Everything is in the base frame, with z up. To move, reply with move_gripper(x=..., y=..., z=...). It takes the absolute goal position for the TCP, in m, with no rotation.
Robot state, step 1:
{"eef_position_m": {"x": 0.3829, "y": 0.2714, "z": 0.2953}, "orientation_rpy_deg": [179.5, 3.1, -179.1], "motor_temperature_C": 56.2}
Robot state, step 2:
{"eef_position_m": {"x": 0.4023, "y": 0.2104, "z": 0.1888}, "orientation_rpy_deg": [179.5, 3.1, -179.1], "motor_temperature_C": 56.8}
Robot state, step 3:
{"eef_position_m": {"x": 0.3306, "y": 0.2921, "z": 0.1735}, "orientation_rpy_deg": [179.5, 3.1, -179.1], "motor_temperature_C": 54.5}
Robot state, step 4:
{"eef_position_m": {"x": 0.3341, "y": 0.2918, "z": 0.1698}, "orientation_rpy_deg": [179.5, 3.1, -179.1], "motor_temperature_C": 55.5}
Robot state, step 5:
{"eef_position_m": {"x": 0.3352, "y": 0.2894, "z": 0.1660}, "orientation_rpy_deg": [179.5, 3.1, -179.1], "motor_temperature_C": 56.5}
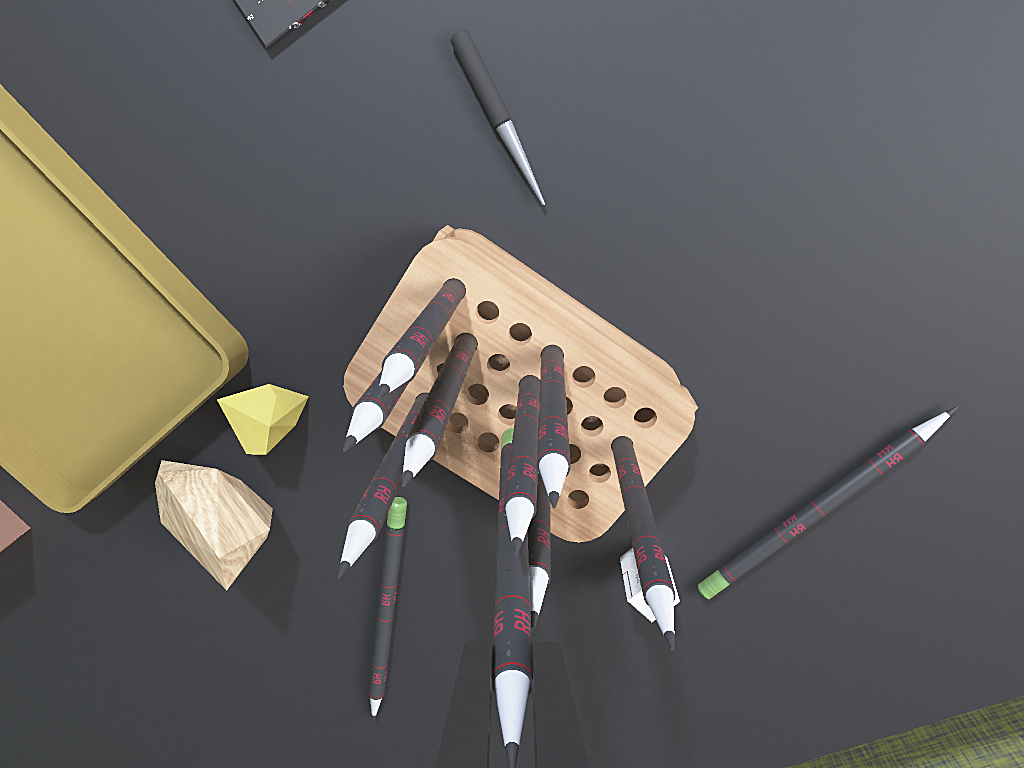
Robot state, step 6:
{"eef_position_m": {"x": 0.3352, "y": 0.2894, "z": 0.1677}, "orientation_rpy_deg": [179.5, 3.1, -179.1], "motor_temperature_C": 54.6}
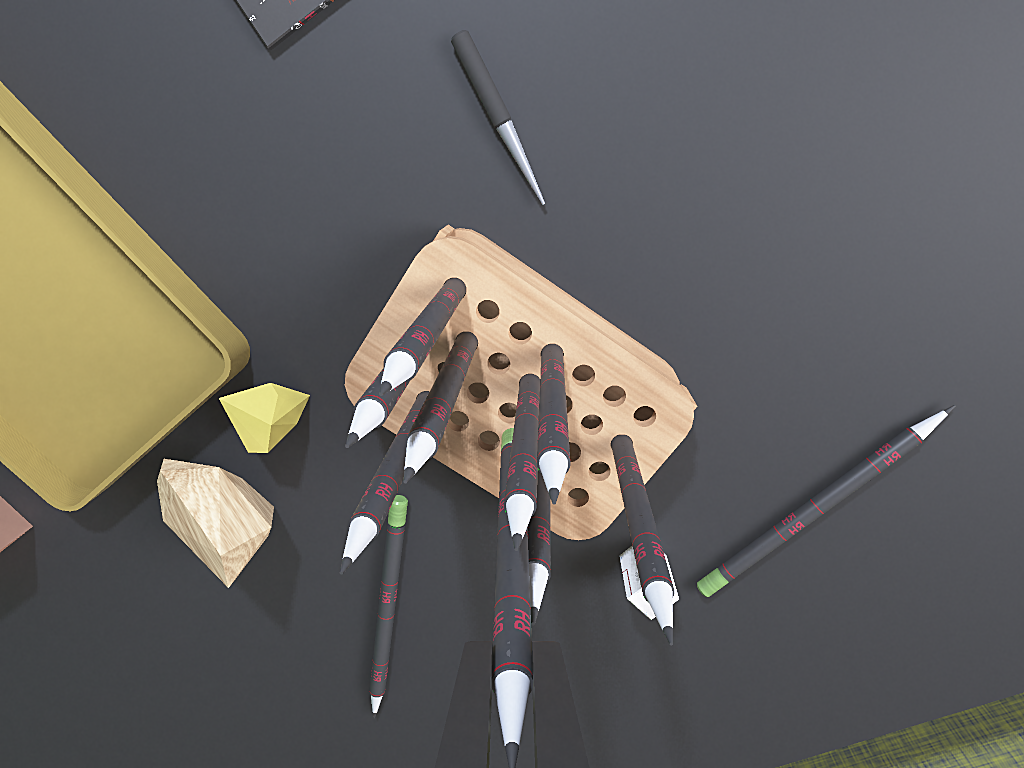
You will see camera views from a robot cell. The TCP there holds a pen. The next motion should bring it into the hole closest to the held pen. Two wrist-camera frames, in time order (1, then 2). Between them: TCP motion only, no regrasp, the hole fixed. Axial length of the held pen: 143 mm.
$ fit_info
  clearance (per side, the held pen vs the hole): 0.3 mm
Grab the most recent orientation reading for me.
[179.5, 3.1, -179.1]
